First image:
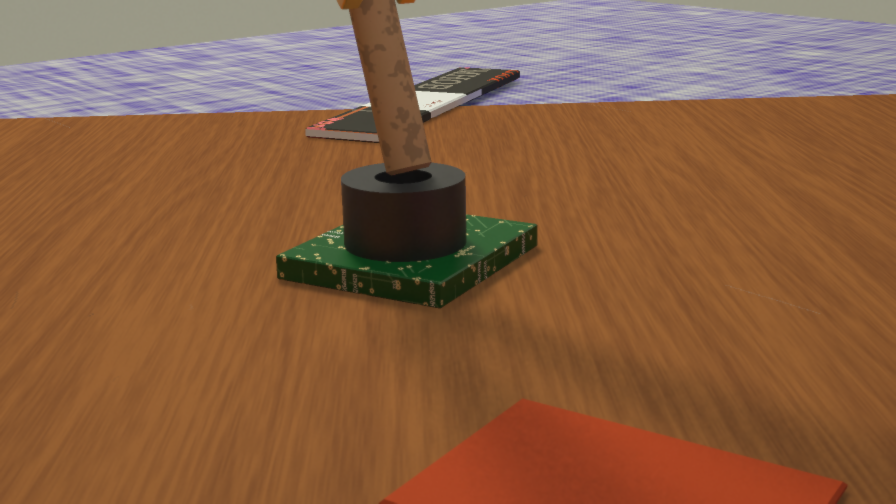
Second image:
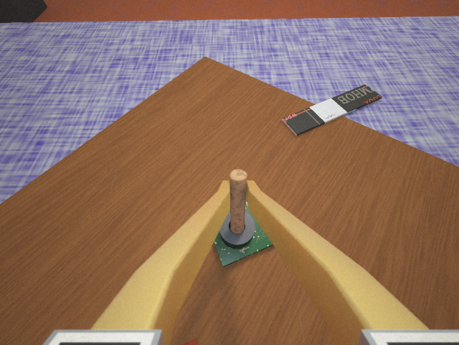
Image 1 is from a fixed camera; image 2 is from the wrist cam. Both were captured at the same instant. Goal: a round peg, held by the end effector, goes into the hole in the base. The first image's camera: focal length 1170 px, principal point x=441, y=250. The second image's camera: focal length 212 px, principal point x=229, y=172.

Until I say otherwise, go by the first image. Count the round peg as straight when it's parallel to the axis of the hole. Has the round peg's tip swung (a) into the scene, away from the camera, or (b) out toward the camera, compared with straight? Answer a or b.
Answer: b
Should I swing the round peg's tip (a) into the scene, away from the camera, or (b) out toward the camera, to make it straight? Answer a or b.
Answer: a
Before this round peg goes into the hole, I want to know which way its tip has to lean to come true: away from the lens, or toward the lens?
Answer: Away from the lens
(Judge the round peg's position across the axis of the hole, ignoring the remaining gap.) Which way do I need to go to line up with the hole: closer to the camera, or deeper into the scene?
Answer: Deeper into the scene.
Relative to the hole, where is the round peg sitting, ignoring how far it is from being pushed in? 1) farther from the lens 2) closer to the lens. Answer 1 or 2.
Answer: 2
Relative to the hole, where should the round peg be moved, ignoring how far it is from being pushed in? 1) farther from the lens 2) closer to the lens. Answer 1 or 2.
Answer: 1
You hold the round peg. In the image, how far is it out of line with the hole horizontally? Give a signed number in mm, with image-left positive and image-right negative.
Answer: -1 mm
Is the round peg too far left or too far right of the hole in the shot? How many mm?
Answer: Right, 1 mm
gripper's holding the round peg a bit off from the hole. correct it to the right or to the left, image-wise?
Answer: to the left
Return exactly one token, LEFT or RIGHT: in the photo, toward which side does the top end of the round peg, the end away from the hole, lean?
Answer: LEFT
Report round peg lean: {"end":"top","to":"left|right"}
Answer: {"end":"top","to":"left"}
